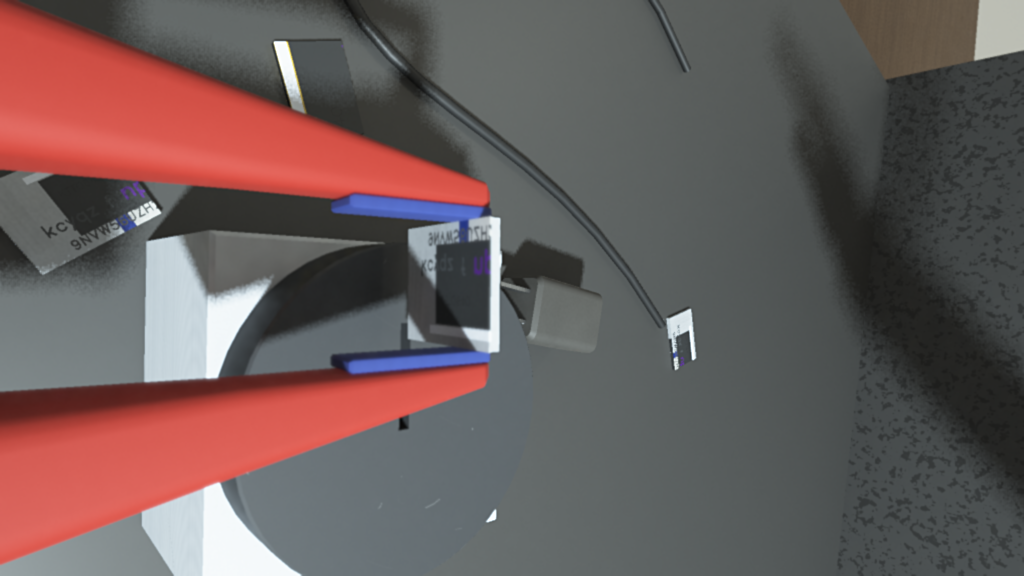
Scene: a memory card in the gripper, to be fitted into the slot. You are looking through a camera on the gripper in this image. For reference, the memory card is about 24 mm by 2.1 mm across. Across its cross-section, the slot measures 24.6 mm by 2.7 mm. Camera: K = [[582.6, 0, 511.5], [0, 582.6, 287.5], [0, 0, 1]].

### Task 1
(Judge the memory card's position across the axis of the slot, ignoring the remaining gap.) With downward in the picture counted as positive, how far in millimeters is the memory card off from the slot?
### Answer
-21 mm
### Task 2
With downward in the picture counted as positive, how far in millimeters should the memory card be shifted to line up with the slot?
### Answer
+21 mm
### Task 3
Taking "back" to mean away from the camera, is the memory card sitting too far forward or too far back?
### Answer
too far forward
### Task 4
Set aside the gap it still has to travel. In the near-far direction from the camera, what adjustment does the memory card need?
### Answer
Move it farther from the camera.
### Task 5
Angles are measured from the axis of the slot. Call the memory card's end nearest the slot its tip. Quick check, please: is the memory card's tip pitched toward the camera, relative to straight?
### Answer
No
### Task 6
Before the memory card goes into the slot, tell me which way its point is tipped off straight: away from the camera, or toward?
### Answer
Away
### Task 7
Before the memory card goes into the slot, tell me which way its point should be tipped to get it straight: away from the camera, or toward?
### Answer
Toward
